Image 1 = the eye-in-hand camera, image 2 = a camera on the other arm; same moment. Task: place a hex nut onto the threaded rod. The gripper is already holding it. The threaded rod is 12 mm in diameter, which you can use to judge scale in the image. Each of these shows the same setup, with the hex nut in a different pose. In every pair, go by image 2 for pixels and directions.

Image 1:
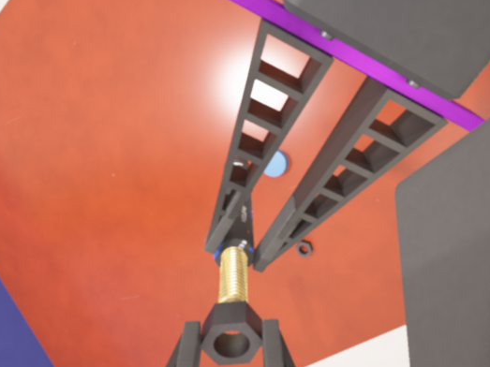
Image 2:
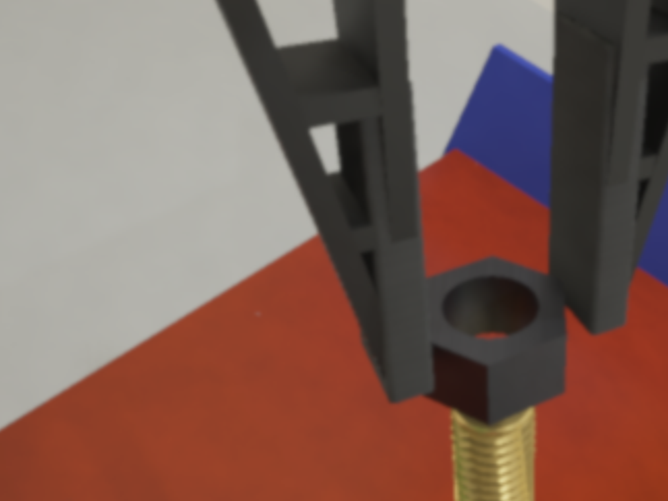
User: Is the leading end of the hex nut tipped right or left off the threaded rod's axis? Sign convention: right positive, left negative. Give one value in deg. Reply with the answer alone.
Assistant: 0

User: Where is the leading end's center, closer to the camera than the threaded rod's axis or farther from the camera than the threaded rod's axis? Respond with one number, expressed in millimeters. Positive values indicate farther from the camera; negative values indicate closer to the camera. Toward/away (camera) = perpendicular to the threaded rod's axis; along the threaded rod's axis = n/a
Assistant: 0.0
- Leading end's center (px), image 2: (491, 364)
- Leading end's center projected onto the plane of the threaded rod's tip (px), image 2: (492, 399)

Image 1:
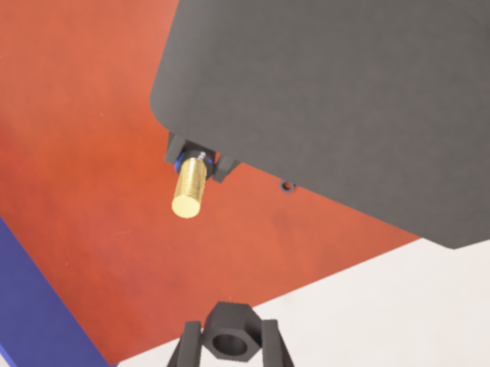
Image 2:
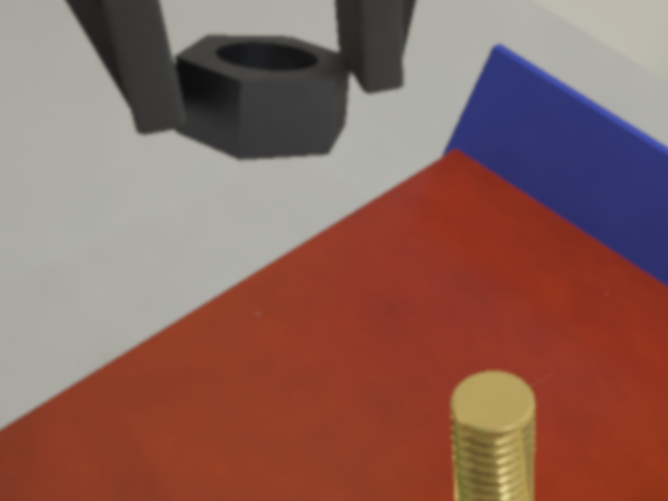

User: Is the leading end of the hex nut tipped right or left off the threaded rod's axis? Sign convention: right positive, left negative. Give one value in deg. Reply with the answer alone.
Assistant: -10

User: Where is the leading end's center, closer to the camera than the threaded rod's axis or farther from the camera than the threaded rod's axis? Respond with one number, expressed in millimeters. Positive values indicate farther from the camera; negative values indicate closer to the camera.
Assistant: 19.0
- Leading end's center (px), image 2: (265, 130)
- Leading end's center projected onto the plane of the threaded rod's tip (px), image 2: (300, 335)

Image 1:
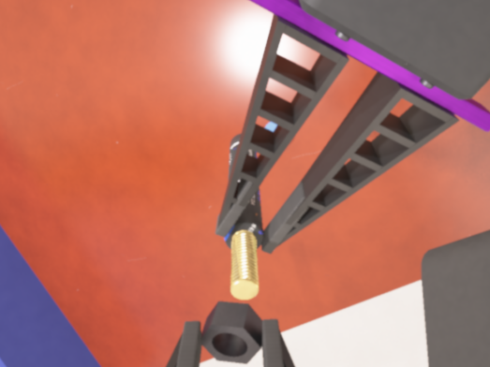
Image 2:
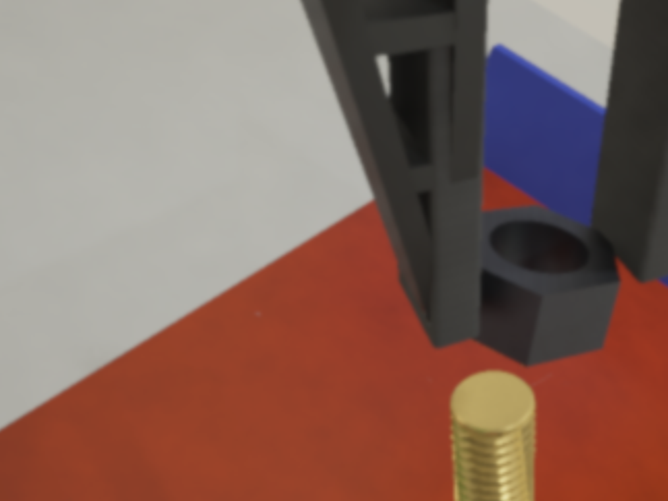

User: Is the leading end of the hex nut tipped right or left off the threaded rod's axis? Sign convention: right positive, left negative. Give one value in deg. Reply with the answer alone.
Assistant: -10

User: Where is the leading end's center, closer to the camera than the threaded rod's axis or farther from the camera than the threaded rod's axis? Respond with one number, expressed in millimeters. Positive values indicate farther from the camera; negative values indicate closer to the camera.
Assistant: -1.1
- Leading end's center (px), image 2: (524, 313)
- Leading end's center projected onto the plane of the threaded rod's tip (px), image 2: (524, 404)

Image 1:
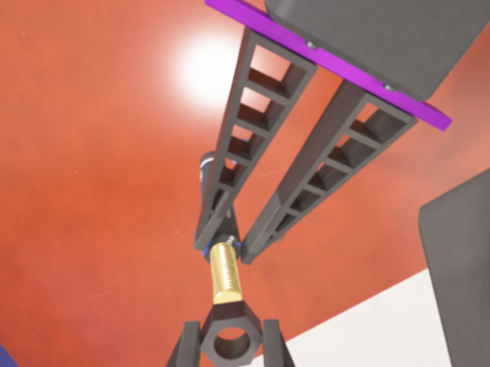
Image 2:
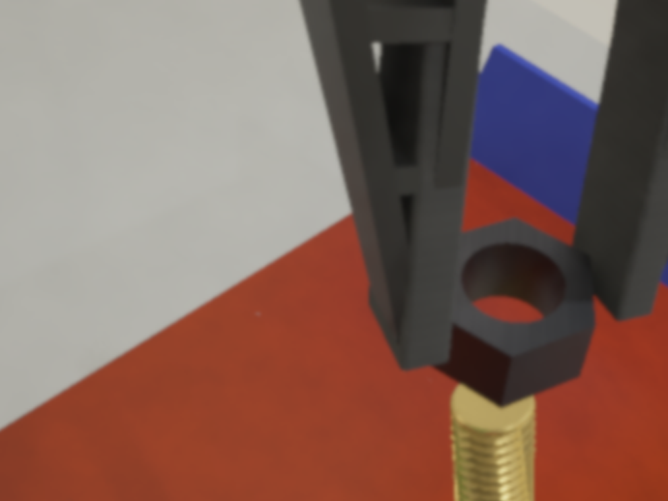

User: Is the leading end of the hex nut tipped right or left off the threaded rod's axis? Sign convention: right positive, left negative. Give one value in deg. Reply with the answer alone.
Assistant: -8

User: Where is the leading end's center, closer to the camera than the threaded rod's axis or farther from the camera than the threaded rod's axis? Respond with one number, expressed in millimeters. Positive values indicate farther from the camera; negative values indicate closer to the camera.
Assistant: -3.0
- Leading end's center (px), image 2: (503, 334)
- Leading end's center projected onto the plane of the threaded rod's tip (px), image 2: (504, 415)

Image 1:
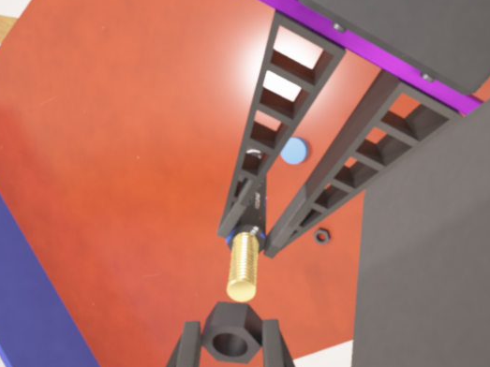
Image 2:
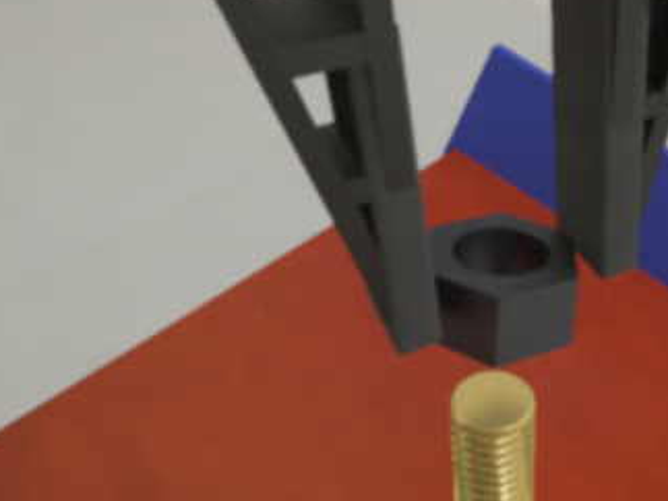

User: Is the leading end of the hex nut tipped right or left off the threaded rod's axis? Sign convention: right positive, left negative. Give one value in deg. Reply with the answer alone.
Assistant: -4

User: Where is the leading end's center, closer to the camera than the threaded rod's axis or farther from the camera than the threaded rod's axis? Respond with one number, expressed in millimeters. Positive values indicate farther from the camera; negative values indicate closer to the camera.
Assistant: 1.4
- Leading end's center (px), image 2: (496, 318)
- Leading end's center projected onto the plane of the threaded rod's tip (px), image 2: (497, 391)
